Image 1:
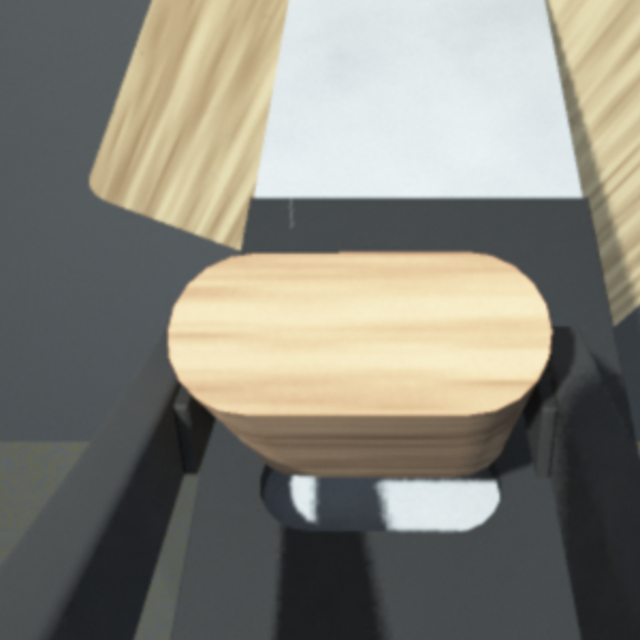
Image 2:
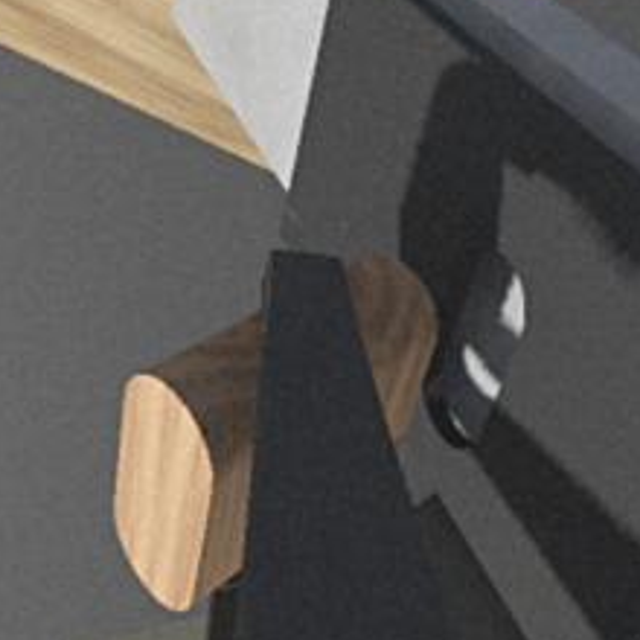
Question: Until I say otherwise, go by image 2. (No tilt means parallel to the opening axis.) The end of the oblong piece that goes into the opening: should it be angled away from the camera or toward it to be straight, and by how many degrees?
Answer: Toward the camera, 14°

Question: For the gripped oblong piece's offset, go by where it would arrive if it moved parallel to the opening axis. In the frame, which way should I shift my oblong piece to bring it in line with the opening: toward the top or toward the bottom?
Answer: bottom

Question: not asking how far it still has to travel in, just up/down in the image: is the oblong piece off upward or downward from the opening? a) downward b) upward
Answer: b

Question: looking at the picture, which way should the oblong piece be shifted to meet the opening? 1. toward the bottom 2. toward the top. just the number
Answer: 1

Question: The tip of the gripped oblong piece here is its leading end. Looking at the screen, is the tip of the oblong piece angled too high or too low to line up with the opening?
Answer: Too high

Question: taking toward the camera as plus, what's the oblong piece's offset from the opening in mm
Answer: -0.7 mm

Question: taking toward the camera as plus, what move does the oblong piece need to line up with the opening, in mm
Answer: +0.7 mm

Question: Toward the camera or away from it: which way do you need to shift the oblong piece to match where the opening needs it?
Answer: Toward
